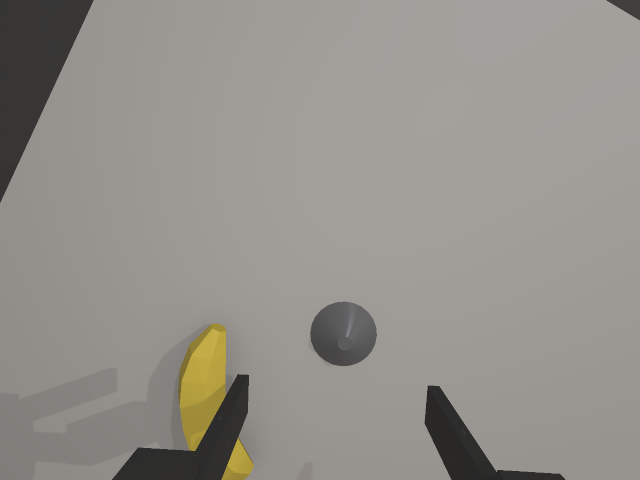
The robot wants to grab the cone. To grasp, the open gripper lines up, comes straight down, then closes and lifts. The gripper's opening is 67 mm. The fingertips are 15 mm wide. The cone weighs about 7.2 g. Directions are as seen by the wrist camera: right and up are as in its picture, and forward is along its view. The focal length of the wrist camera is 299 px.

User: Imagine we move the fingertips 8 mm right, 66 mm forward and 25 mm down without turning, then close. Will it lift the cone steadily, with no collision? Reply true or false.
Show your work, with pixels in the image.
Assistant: Open fingertips: [287, 379] and [399, 385]
Their height above the table: 12 mm
Way in: clear.
Between the pads: nothing. They close 9 mm short of it.
Answer: false

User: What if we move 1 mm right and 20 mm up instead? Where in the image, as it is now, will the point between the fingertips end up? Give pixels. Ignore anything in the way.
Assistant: [339, 345]

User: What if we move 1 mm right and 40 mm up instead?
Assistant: [339, 292]

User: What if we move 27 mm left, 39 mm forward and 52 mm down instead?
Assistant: [278, 459]

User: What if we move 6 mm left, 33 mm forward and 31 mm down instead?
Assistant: [320, 425]
